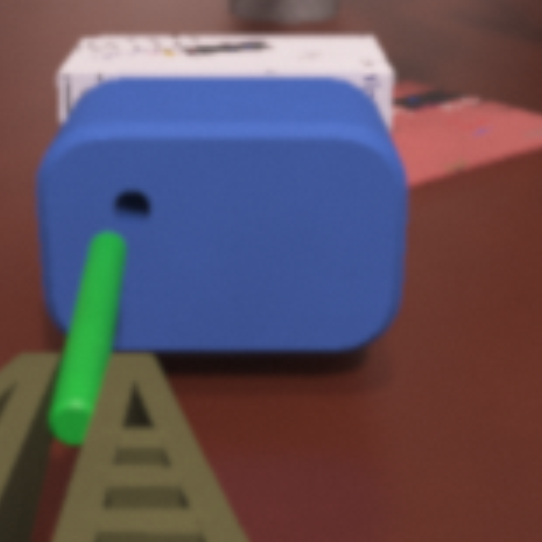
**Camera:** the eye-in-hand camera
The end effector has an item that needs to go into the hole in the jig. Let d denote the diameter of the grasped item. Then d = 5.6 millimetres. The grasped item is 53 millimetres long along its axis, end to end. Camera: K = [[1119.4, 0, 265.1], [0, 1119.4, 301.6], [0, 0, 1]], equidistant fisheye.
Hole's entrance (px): [132, 208]
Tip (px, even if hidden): [108, 248]
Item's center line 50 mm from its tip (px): [76, 412]
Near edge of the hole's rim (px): [137, 190]
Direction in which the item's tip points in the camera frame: [-0.06, -0.39, 0.92]
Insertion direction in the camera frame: [-0.01, -0.42, 0.91]
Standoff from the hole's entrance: 9.7 mm
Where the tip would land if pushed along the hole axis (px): [115, 225]
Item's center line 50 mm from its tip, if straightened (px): [56, 423]

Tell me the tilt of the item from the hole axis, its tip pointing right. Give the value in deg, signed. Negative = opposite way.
-2

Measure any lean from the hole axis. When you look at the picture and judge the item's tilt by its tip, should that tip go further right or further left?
The tip should go further right.

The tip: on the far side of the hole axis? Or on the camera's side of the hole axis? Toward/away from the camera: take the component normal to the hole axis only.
Far side

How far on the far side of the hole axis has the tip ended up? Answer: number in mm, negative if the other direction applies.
3.5

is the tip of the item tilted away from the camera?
yes

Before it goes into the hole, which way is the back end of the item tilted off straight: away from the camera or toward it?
The back end is tilted 2° toward the camera.
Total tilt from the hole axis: 3°
